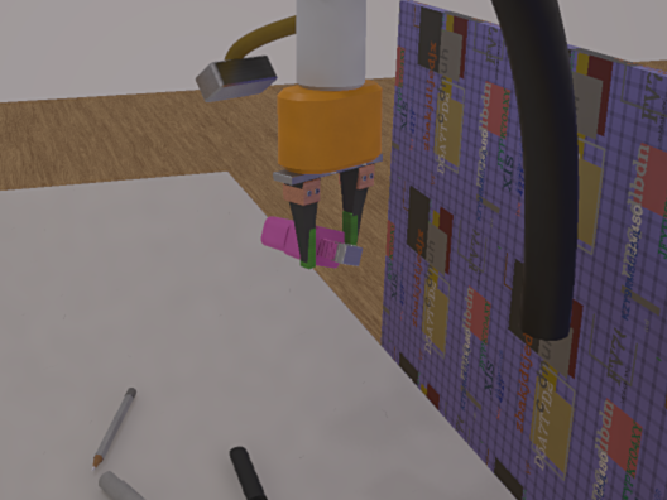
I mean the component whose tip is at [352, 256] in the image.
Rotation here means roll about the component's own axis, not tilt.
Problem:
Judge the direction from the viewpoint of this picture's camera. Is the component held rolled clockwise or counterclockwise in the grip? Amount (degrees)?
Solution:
20° clockwise
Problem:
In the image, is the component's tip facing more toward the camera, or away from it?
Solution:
Toward
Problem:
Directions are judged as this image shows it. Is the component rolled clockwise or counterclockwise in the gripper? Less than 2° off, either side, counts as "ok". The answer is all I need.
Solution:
Clockwise
